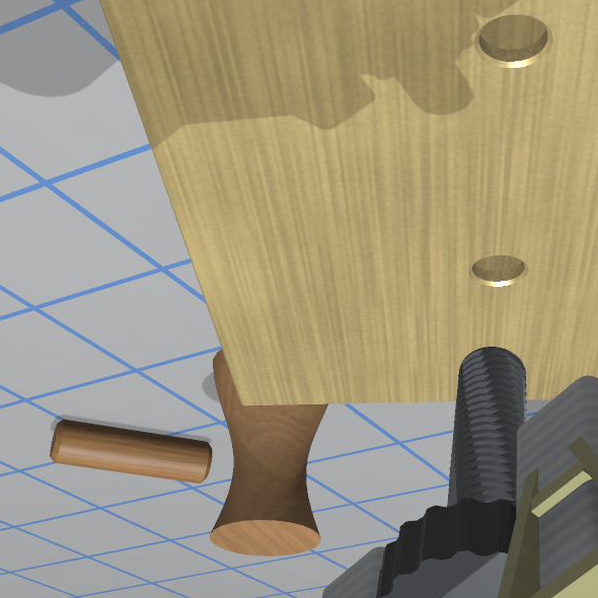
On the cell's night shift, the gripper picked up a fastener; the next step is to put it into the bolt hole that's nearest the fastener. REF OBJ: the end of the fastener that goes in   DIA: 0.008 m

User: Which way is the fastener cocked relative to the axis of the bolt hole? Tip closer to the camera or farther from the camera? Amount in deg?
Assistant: 28° farther
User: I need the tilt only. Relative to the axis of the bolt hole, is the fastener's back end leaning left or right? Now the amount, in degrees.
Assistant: 2° left
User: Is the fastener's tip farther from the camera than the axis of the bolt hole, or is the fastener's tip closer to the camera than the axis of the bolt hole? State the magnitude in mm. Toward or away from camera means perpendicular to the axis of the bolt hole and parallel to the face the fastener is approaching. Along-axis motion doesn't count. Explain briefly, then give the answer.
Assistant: Tip at (492, 373), bolt hole at (513, 42)
Gap along the axis ≈ 44.6 mm
Pushed straight in, it lands at (478, 77)
Its miss has a component of 32.9 px farther from the camera
Scale that way ≈ 5.01 px/mm
Offset = 32.9 / 5.01 = 6.6 mm
Answer: 6.6 mm farther
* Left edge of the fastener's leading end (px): (459, 373)
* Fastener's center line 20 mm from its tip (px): (487, 488)
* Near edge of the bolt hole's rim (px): (512, 17)
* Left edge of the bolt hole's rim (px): (479, 44)
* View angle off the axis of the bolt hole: 48°
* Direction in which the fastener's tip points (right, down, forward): [0.06, -0.49, 0.87]
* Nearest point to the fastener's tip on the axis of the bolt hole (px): (534, 344)
